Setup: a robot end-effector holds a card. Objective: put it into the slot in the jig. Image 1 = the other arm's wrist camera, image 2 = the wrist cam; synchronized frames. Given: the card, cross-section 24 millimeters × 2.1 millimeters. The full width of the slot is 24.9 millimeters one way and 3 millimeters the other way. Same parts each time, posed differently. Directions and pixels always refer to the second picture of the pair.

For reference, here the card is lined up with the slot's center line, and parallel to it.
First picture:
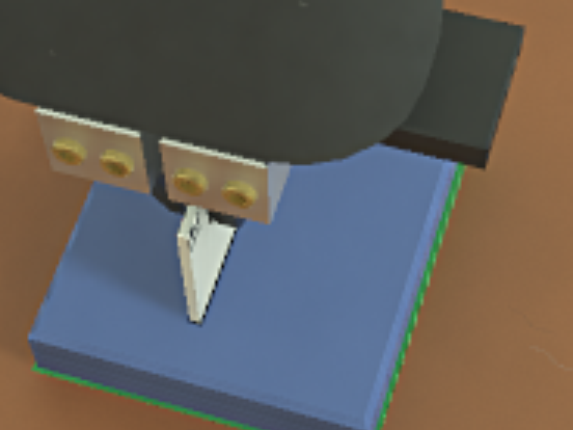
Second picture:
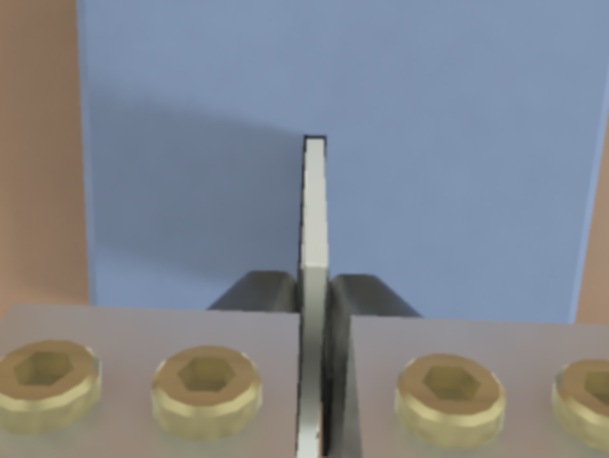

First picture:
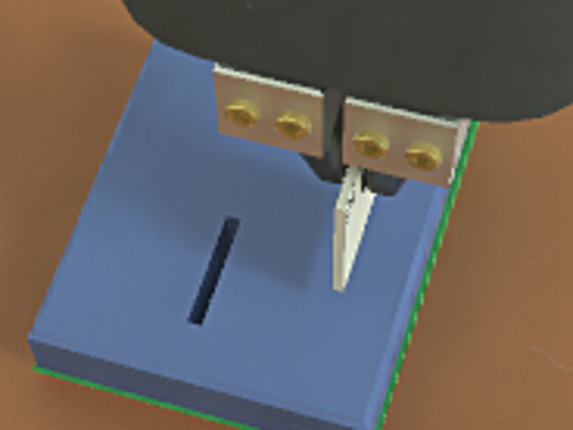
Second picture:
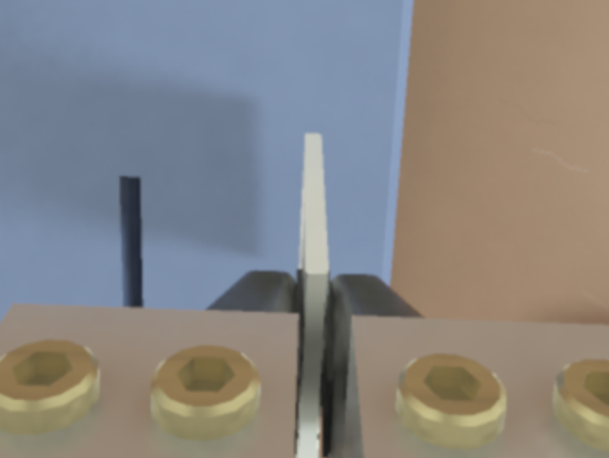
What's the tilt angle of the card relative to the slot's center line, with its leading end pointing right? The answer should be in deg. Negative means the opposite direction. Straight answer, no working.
-1
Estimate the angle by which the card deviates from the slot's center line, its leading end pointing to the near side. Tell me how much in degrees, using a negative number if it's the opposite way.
2
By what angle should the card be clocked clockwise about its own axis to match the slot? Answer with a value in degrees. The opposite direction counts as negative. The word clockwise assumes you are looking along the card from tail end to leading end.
0
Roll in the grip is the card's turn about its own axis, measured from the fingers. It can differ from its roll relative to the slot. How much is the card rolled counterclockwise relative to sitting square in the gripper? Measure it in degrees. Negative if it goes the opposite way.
0
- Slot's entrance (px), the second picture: (131, 255)
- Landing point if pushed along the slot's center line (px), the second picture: (309, 193)
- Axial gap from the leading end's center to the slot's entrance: 7.0 mm
